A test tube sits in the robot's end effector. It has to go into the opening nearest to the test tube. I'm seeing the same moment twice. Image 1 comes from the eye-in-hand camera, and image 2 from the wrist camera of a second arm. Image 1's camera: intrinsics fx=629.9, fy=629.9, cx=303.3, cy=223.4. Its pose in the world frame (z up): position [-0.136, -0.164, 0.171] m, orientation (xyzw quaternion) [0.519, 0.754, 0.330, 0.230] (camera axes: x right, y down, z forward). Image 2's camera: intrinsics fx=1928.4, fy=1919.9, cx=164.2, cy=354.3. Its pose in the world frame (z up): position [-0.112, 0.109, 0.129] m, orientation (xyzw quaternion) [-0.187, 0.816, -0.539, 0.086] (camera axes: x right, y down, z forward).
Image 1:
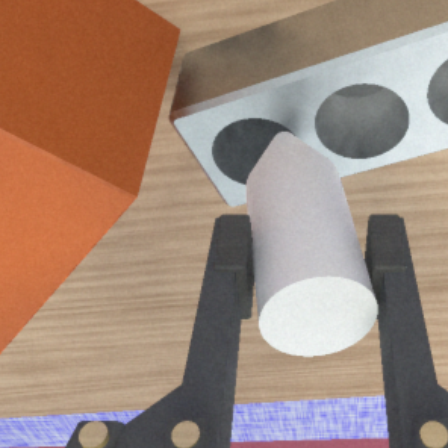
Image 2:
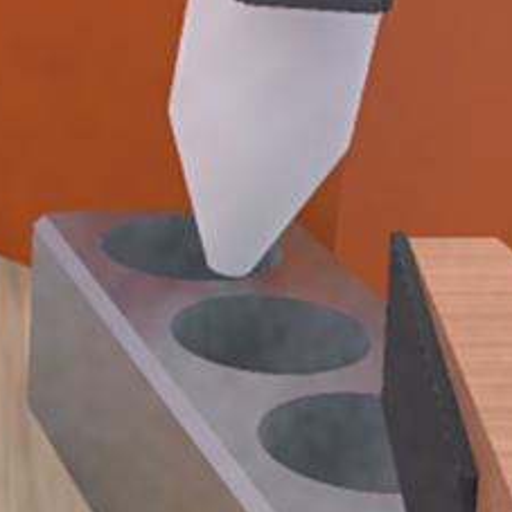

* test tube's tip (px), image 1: (284, 140)
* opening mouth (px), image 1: (257, 154)
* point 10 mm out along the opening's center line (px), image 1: (255, 177)
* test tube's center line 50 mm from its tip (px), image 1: (308, 263)
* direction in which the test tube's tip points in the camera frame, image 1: [-0.13, -0.65, 0.75]
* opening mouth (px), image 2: (191, 246)
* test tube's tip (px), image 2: (229, 265)
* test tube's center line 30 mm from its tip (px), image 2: (270, 70)
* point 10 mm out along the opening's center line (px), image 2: (195, 181)
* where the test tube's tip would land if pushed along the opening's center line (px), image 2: (229, 269)
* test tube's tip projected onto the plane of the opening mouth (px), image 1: (284, 139)
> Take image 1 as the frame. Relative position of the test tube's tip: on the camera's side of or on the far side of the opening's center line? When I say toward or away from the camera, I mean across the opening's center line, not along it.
camera's side
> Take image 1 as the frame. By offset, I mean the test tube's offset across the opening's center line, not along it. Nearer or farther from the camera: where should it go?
farther
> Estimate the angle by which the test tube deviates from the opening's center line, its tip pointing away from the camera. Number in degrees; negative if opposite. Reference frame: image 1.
7
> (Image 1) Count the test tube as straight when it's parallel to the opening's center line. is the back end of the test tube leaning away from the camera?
no
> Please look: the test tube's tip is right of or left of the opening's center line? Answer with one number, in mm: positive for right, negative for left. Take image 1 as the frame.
7.5
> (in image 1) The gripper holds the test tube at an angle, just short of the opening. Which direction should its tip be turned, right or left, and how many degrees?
Right, 7 degrees
